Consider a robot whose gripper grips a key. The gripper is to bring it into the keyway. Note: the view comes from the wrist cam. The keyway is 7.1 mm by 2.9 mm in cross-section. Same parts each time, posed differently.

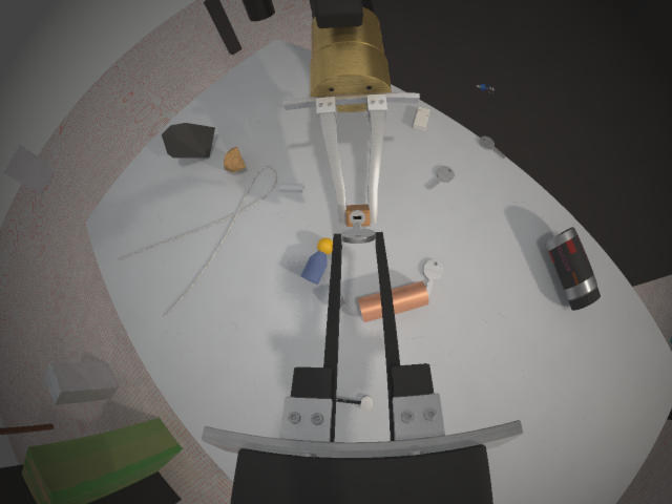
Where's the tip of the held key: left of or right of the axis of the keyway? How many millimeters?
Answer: 0.0 mm
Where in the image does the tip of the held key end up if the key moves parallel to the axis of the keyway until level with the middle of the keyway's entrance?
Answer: x=357, y=217
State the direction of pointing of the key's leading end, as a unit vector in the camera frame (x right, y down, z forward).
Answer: [0.06, -0.34, 0.94]

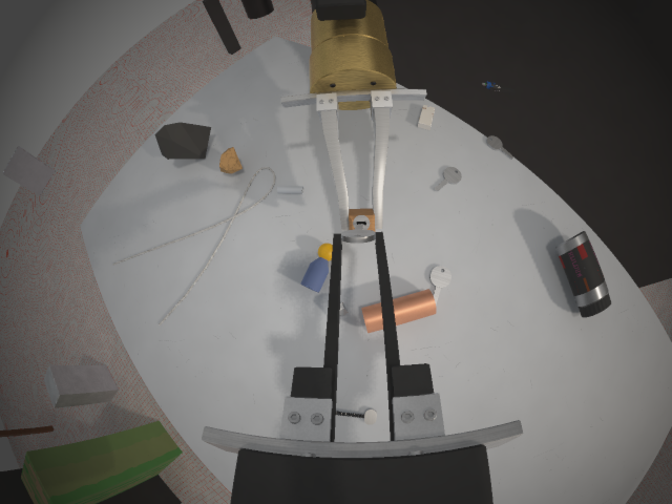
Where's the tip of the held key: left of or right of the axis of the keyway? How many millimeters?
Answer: Right, 0.1 mm
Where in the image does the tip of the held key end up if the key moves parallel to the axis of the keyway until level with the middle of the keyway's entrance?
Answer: x=361, y=224
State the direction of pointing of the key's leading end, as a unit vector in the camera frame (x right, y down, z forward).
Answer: [0.16, -0.30, 0.94]

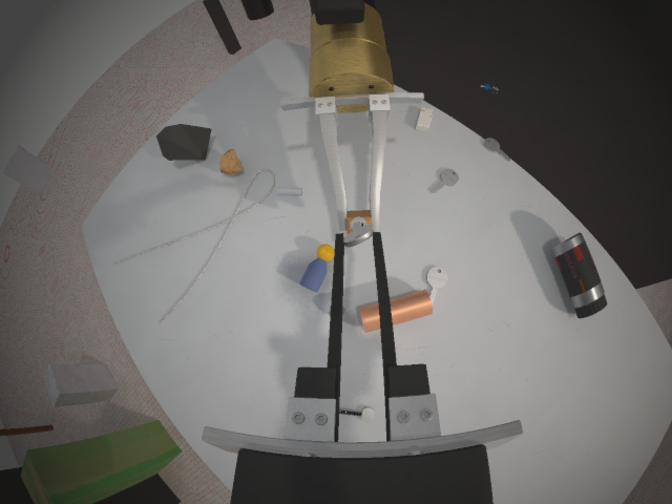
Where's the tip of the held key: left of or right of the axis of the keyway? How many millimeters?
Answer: Left, 0.5 mm
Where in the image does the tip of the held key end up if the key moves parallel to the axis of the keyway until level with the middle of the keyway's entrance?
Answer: x=358, y=221
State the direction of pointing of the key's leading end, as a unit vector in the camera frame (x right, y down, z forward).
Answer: [0.06, -0.34, 0.94]

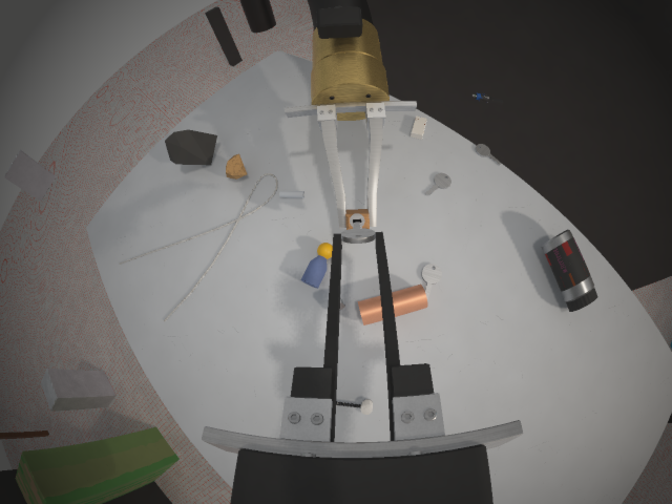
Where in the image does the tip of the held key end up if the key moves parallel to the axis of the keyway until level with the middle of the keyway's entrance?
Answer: x=357, y=217
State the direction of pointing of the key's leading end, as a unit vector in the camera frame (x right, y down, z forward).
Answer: [0.06, -0.34, 0.94]

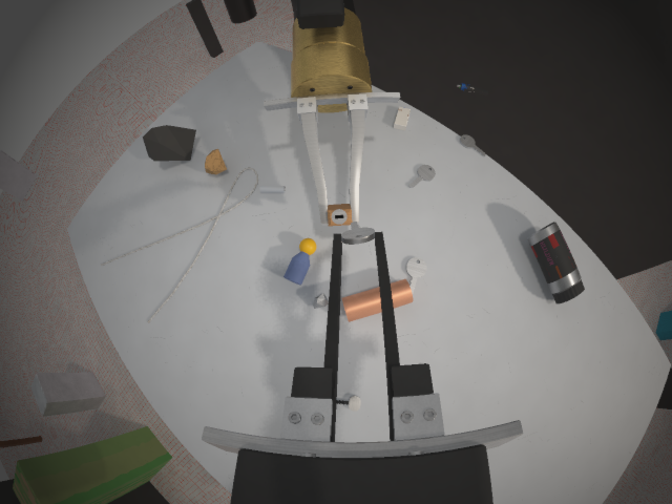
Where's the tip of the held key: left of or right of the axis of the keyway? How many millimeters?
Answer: Right, 11.3 mm
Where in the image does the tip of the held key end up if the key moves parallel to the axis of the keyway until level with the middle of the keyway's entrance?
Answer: x=353, y=217
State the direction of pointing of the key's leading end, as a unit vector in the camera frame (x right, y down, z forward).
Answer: [-0.01, -0.35, 0.94]

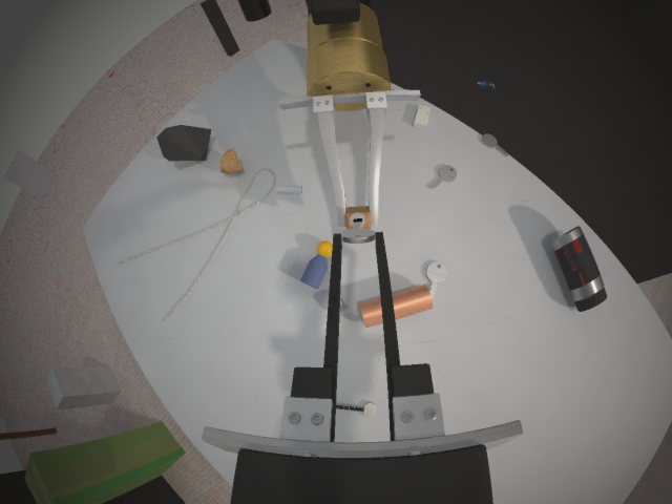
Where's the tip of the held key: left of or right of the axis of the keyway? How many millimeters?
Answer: Left, 0.1 mm
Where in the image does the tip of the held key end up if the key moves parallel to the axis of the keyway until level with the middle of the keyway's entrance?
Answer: x=357, y=220
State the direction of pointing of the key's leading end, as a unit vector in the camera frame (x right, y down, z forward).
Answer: [0.06, -0.34, 0.94]

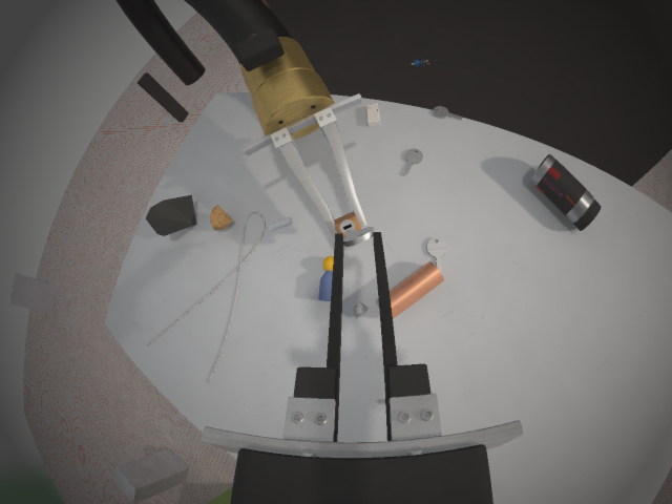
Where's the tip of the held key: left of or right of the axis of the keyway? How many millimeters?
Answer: Left, 0.9 mm
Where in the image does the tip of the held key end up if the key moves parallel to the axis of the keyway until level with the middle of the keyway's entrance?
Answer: x=346, y=224
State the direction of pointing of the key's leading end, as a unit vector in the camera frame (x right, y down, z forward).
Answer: [-0.17, -0.17, 0.97]

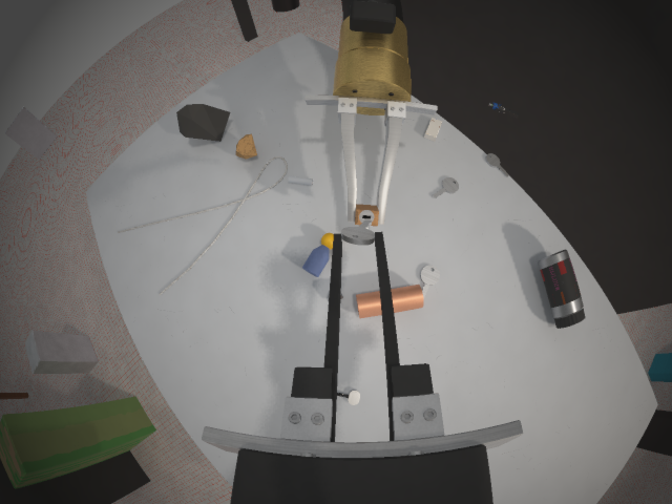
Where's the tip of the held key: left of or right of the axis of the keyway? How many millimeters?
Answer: Right, 0.8 mm
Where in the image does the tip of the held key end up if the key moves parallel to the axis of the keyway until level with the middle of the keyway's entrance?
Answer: x=367, y=213
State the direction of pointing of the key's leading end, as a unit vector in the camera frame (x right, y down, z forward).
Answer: [0.34, -0.38, 0.86]
